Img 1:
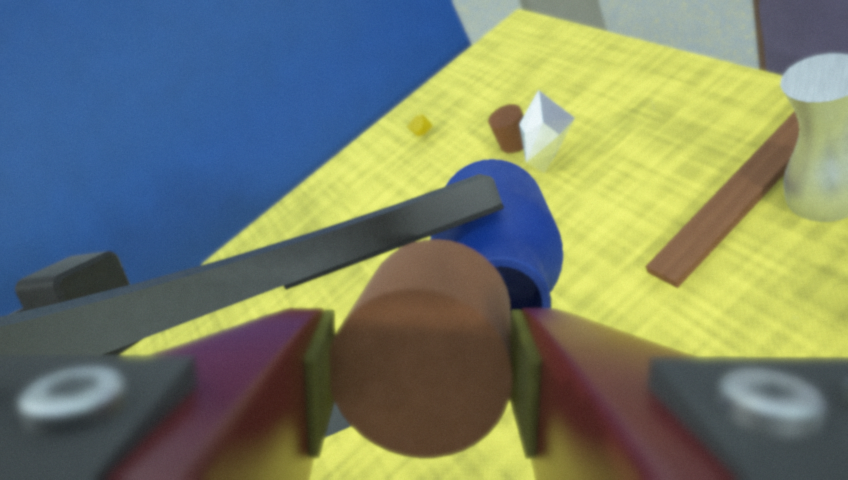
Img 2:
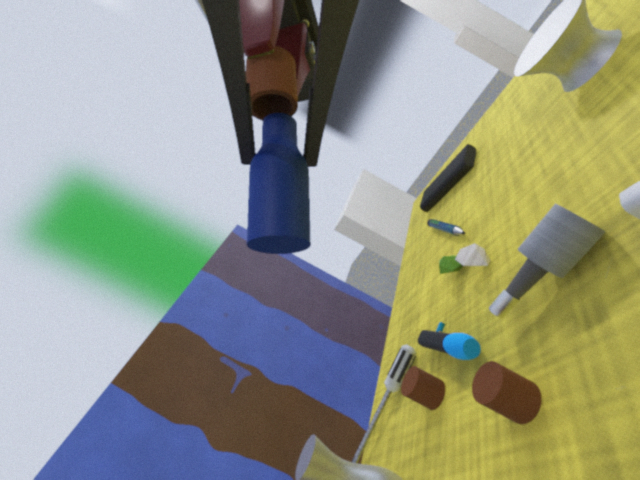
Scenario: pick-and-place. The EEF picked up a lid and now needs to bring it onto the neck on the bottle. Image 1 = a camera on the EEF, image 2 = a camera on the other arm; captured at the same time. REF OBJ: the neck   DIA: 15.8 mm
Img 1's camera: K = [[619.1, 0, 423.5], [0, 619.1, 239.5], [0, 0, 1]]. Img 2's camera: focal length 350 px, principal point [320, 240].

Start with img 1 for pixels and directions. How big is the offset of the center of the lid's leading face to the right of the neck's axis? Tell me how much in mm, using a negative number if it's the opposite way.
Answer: -10

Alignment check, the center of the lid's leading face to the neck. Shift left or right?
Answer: right

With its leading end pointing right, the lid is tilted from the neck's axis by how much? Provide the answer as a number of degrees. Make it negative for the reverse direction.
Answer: +2.5

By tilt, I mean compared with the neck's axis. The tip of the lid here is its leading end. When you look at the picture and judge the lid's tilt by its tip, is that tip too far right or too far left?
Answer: The tip is too far right.
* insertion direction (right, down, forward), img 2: [0.03, 0.95, -0.31]
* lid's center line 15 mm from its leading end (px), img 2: [271, 78]
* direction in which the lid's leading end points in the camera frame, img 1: [0.12, -0.26, 0.96]
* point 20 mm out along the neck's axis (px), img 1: [505, 369]
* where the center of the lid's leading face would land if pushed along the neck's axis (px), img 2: [272, 110]
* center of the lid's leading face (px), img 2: [272, 107]
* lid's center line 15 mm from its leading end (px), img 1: [425, 350]
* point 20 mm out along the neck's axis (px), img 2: [280, 87]
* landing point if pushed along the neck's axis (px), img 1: [437, 304]
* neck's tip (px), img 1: [500, 305]

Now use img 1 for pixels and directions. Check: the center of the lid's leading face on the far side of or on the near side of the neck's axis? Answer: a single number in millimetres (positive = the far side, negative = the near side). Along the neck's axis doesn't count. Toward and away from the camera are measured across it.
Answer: 0

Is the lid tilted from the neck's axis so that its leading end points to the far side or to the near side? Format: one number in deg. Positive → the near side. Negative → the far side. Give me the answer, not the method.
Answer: -1.8

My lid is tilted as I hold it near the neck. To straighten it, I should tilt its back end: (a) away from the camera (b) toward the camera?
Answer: a
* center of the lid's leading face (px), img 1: [437, 308]
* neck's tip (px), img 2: [279, 123]

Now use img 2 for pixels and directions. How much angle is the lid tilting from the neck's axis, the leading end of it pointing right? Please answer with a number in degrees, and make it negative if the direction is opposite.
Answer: +2.6

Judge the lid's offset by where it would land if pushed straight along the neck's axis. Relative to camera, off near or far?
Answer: Near
